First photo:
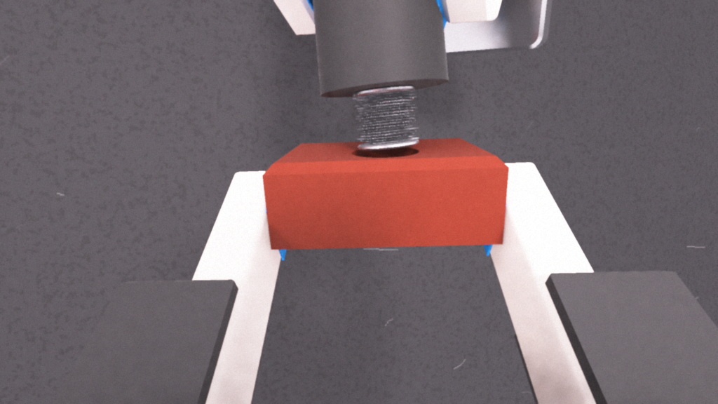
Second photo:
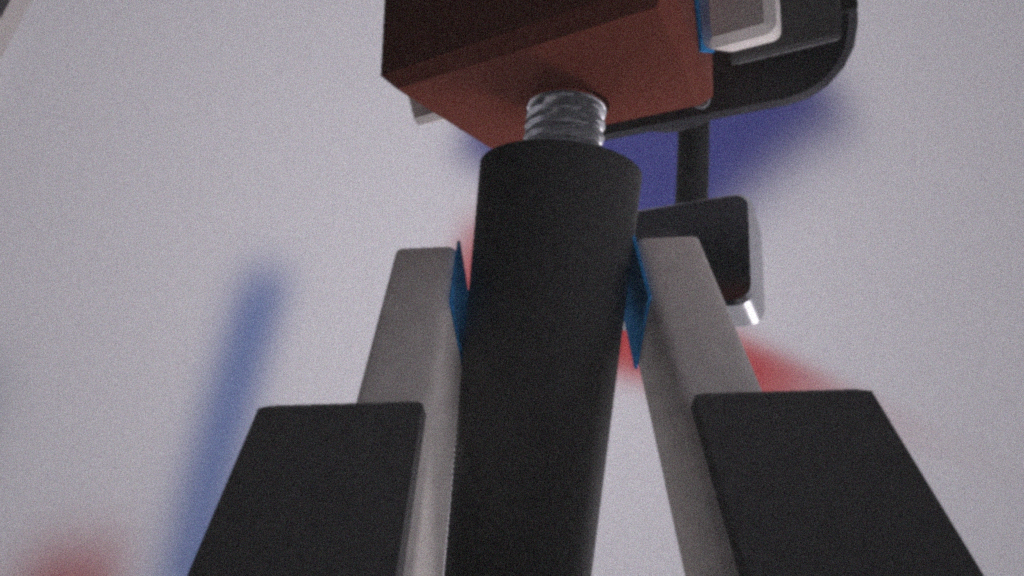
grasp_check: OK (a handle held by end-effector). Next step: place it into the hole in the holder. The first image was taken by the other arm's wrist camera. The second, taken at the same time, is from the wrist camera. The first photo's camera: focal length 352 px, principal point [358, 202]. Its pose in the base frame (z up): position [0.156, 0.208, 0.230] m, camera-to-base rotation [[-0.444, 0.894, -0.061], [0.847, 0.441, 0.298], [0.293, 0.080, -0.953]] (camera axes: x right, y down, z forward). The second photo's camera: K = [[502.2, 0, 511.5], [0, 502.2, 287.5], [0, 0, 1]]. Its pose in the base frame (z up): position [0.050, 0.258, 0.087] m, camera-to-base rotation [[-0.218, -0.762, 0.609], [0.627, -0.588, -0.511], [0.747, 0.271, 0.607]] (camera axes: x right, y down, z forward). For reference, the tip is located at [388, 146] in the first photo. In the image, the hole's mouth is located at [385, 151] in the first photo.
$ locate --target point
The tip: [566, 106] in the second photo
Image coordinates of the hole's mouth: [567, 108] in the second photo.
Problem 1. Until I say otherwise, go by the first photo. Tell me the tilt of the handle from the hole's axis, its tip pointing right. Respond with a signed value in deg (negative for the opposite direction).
4

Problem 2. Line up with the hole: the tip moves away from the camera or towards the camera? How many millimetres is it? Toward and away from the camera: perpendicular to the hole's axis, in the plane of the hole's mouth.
Towards, 3 mm

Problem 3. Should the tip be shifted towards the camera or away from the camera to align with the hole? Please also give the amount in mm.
Towards, 3 mm

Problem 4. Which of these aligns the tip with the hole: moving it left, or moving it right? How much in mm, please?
Left, 1 mm

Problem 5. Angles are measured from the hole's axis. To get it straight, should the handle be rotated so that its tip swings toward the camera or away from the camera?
Away from the camera

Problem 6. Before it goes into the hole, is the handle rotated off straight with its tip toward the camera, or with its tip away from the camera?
It's rotated with its tip toward the camera.
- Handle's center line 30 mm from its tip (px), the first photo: [377, 19]
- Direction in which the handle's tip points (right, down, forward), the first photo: [0.10, 0.97, 0.22]
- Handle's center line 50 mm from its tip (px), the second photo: [539, 361]
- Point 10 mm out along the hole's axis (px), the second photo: [567, 156]
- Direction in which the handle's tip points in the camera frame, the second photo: [0.11, -0.98, 0.14]
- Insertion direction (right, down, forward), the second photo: [0.02, -0.99, 0.11]
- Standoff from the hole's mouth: 1 mm
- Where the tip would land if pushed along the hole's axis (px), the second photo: [566, 102]
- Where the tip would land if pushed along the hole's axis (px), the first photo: [388, 150]

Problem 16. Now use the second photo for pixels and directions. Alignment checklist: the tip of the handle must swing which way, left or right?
left

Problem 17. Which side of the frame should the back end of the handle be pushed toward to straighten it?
Right
